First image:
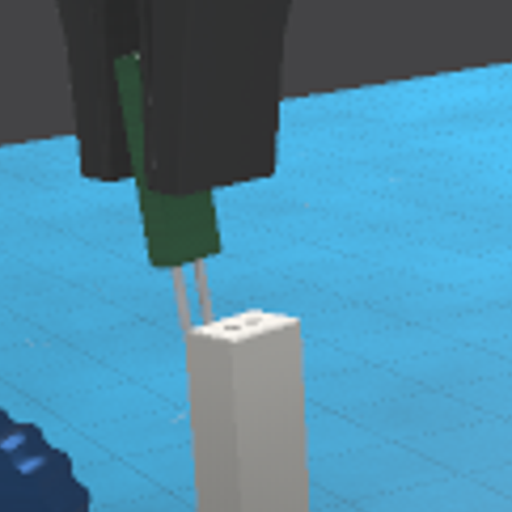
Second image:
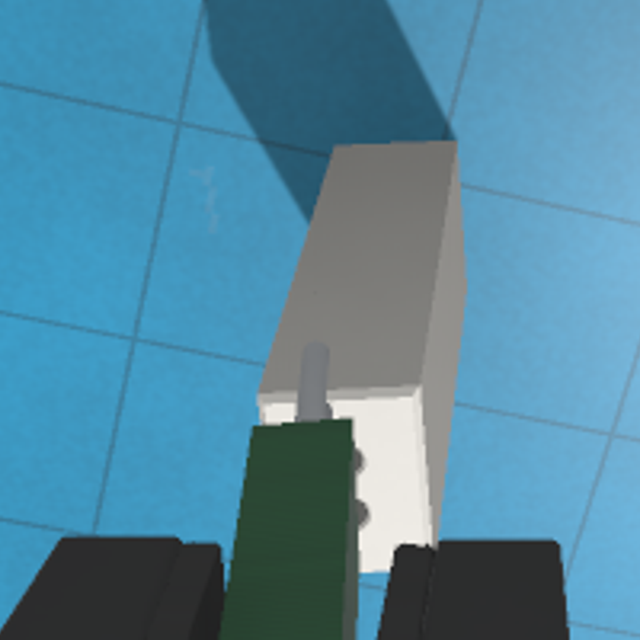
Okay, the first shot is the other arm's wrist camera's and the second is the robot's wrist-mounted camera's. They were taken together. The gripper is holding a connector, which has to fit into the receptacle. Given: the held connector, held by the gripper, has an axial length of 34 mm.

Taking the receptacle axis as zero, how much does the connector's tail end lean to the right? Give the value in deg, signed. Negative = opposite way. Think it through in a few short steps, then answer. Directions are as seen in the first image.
Tip at [198, 327]
10 mm back along its center line: [184, 249]
If it were straight, that would be at [192, 249]
The difference has a component of 8.0 px to the left
At about 8.13 px/mm, that's 8.0 / 8.13 = 1.0 mm
Its tail end leans asin(1.0 / 10) = 6° that way, so its tip points to the right
So: -6
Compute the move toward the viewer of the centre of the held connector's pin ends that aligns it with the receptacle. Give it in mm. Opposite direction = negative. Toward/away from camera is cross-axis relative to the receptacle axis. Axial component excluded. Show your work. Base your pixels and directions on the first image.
The first image: tip at [198, 327], receptacle at [242, 324]
The second image: tip at [317, 382], receptacle at [346, 488]
Let g be the gap along the axis, d the offset away from the first image's camera, and s the offset to the right in the first image
s ≈ -5.6 mm
In the first image it looks 0.0 mm out along the axis: 0.97 g + 0.26 d = 0.0
In the second image it looks -2.6 mm across the axis (right is positive): 0.89 d - 0.46 s = -2.6
Solving: g = 1.6 mm, d = -5.8 mm
So: -5.8
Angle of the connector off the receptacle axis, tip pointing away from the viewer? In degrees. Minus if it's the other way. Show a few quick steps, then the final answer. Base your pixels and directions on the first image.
If it were straight, the connector would be seen about 75° from end-on
It's seen about 79° from end-on
Its tail end leans 79 - 75 = 4° away from the viewer, so its tip points toward the viewer
So: -4
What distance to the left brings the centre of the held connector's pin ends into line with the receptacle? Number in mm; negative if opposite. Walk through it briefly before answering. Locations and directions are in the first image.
Tip at [198, 327], receptacle at [242, 324]
Gap along the axis ≈ 1.6 mm
Pushed straight in, it lands at [198, 339]
Its miss has a component of 44.3 px to the left
Scale that way ≈ 7.94 px/mm
Offset = 44.3 / 7.94 = 5.6 mm
So: -5.6
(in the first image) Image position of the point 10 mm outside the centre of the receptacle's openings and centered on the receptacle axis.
[237, 247]
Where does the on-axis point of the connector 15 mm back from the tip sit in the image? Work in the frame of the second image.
[298, 592]
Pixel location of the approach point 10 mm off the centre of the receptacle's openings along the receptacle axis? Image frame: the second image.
[317, 633]
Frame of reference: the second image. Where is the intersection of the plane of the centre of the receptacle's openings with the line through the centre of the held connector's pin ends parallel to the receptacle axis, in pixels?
[322, 363]
